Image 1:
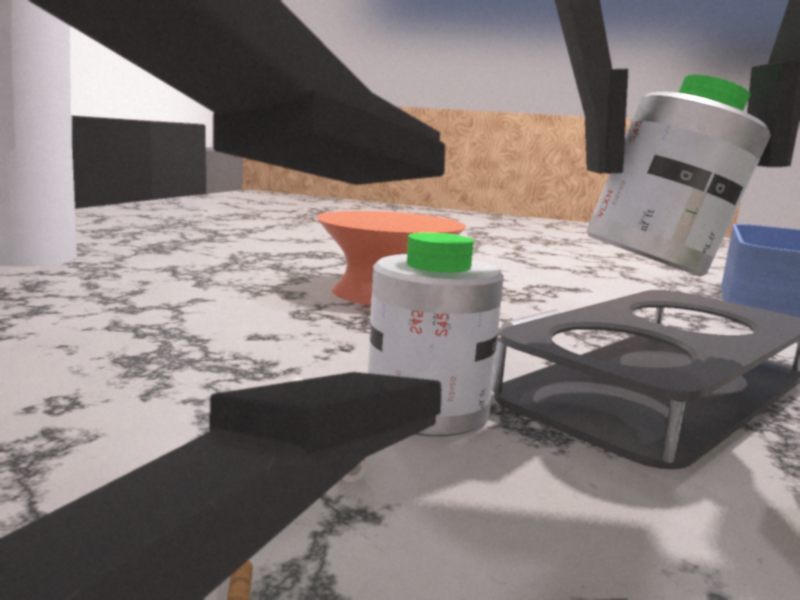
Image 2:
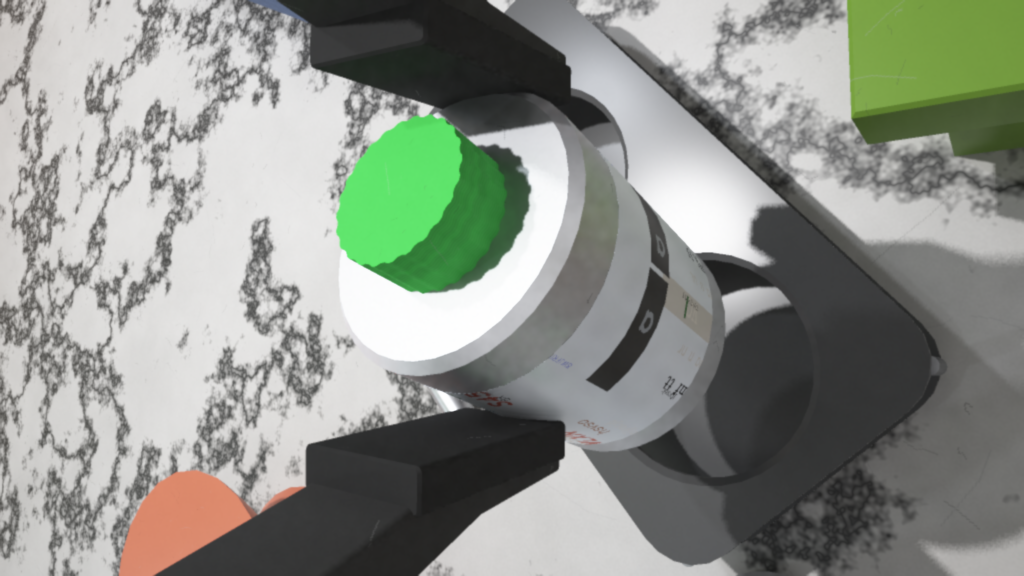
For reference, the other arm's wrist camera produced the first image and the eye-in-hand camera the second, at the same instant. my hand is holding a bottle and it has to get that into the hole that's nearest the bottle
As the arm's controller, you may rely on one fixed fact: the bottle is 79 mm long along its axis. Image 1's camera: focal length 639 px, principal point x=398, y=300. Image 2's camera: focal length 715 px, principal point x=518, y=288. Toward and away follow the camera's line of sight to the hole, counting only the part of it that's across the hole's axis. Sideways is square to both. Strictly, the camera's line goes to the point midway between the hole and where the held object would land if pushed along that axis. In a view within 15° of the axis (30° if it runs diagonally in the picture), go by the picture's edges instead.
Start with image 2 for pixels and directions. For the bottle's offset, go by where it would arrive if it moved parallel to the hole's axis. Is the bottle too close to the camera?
No.
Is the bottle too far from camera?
Yes
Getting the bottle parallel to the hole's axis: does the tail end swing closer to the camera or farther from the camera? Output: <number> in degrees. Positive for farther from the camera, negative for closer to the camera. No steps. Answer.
-2.8
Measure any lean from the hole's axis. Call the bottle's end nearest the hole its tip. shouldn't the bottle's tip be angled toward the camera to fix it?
no
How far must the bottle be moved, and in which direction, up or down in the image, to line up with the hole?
5.9 mm down
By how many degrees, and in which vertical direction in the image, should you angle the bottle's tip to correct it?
15.7° up
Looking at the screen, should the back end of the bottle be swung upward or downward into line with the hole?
downward
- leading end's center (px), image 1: x=642, y=256
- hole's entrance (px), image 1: x=620, y=342
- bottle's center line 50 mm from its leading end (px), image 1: x=688, y=150
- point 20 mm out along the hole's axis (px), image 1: x=627, y=300
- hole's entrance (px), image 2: x=697, y=366
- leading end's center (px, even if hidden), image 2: x=617, y=339
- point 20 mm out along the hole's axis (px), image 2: x=669, y=366
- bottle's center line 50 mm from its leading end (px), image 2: x=498, y=258
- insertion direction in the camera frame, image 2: [0.57, 0.10, 0.82]
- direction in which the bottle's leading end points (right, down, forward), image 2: [0.56, 0.37, 0.74]
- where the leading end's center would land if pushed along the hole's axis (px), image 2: x=679, y=345
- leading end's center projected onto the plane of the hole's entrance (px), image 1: x=629, y=339
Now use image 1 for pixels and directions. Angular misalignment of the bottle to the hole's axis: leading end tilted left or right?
left
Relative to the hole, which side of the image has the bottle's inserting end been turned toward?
Left
